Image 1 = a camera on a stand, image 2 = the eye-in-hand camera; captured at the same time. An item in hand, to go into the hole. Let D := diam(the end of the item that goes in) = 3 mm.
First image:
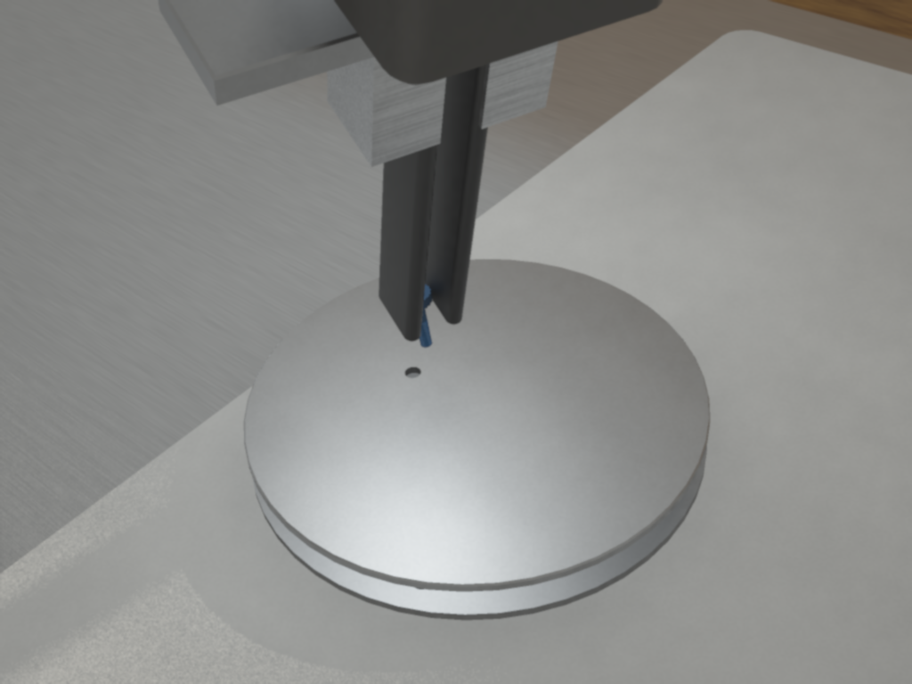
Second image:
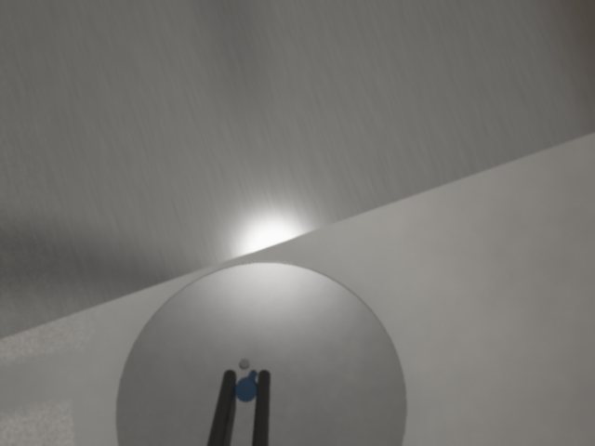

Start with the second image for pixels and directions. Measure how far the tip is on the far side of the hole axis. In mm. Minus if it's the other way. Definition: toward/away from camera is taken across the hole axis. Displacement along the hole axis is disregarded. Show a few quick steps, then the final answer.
The second image: tip at (253, 373), hole at (244, 364)
The first image: tip at (426, 343), hole at (412, 372)
Let g be the gap along the axis, d the offset away from the second image's camera, and s the offset to the right in the second image
s ≈ 4.1 mm
In the second image it looks 2.4 mm out along the axis: 0.29 g + 0.96 d - 0.04 s = 2.4
In the first image it looks 6.5 mm out along the axis: 0.74 g - 0.65 d + 0.15 s = 6.5
Solving: g = 8.1 mm, d = 0.2 mm
=> 0.2
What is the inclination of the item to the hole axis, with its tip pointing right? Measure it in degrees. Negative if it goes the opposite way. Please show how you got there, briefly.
Tip at (253, 373)
10 mm back along its center line: (249, 383)
If it were straight, that would be at (251, 383)
The difference has a component of 2.6 px left
At about 2.99 px/mm, that's 2.6 / 2.99 = 0.9 mm
Its rear end leans asin(0.9 / 10) = 5° that way, so its tip points right
=> 5
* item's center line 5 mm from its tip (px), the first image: (423, 328)
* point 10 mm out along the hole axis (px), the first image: (409, 341)
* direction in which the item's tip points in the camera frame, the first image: [0.14, 0.72, 0.69]
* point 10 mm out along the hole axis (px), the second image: (242, 372)
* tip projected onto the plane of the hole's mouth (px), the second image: (254, 366)
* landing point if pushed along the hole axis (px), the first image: (428, 368)
